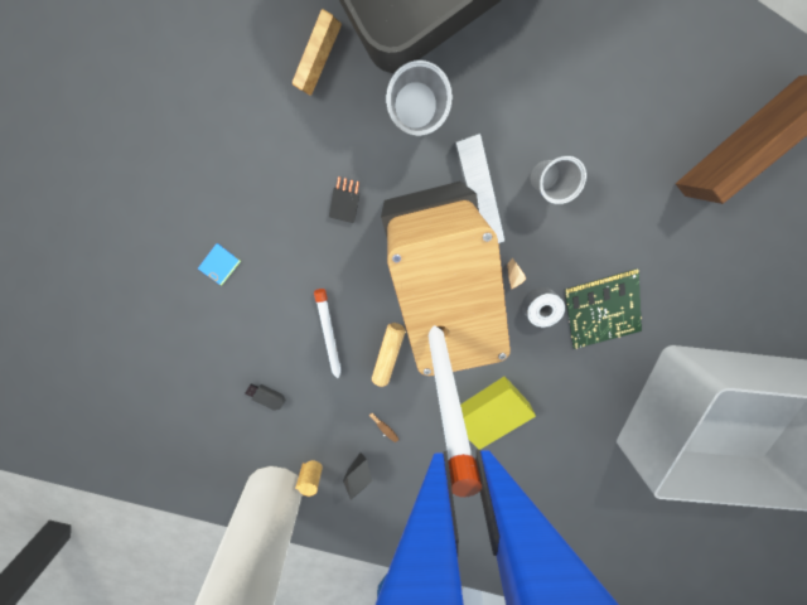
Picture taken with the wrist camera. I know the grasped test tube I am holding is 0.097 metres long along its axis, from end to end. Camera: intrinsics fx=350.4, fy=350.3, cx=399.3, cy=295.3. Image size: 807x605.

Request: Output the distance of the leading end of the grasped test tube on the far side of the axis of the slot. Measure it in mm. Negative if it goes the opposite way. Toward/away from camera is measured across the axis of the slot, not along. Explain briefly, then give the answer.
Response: Tip at (434,327), slot at (439,333)
Gap along the axis ≈ 4.1 mm
Pushed straight in, it lands at (433,323)
Its miss has a component of 11.4 px to the near side
Scale that way ≈ 1.35 px/mm
Offset = 11.4 / 1.35 = 8.4 mm
=> -8.4
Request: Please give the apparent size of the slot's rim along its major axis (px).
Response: 17 px
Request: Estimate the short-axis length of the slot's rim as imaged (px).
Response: 14 px
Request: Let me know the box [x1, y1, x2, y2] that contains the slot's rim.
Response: [431, 327, 448, 340]
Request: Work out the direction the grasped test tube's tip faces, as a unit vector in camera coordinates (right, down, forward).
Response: [-0.03, -0.49, 0.87]
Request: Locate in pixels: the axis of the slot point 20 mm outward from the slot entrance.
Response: (444,354)
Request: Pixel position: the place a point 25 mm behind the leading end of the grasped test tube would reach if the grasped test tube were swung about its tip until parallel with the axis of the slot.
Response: (439,354)
